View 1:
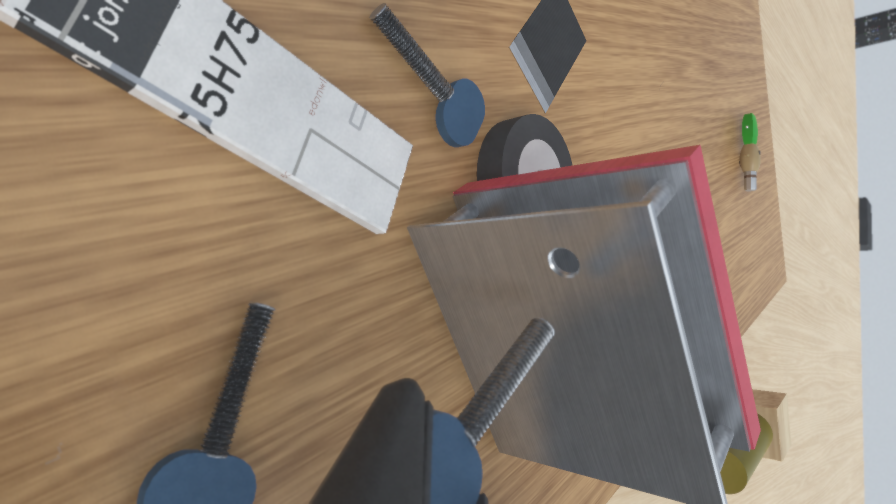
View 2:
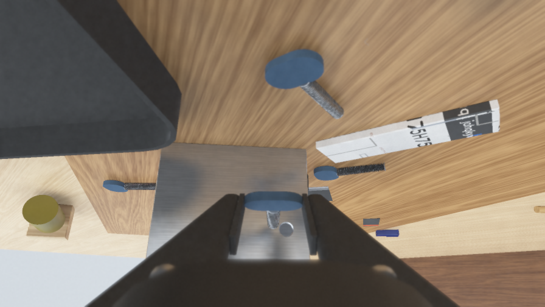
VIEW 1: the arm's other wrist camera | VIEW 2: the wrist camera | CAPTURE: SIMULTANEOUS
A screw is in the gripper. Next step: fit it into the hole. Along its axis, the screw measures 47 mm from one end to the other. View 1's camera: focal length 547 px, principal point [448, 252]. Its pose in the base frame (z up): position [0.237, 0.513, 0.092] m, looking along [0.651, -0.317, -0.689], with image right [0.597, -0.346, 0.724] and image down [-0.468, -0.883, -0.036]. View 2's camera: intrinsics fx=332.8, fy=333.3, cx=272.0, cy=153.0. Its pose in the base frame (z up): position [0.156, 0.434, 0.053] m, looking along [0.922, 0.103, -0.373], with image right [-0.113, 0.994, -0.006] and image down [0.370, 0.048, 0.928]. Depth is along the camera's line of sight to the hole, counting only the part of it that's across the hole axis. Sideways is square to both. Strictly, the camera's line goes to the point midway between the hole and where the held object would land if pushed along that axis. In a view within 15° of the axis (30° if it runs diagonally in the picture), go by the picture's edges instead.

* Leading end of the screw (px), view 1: [542, 327]
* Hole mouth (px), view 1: [563, 262]
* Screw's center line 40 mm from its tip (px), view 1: [435, 474]
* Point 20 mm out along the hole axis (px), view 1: [519, 309]
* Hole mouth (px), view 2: [286, 229]
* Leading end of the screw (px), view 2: [273, 223]
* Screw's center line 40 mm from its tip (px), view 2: [273, 200]
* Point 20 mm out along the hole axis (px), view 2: [292, 222]
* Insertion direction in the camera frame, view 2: [-0.11, 0.37, 0.92]
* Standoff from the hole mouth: 13.8 mm
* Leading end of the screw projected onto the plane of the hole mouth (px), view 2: [270, 227]
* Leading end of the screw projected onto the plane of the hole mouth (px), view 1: [571, 294]
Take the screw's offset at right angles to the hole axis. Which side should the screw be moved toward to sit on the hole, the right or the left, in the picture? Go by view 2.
right
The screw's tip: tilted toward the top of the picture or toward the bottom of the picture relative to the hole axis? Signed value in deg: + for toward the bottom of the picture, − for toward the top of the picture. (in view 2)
2
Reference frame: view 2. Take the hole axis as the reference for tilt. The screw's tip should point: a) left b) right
a
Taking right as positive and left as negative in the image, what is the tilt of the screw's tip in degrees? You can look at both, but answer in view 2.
7°
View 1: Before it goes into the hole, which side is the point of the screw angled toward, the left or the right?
It's angled toward the left.
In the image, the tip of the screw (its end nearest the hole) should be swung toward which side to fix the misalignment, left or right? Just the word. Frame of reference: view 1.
right
